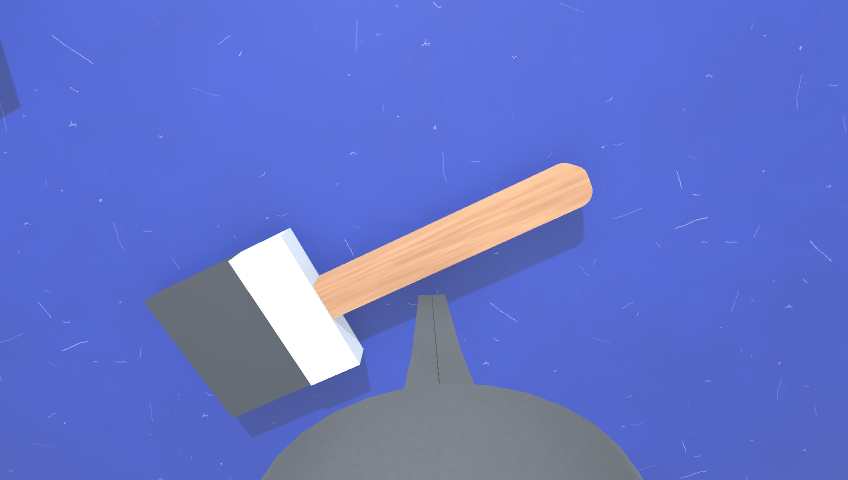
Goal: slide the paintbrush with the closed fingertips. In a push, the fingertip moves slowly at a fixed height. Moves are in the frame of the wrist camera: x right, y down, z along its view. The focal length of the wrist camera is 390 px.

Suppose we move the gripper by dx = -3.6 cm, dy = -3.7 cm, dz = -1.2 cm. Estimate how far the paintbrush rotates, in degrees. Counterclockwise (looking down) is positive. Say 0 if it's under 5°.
29
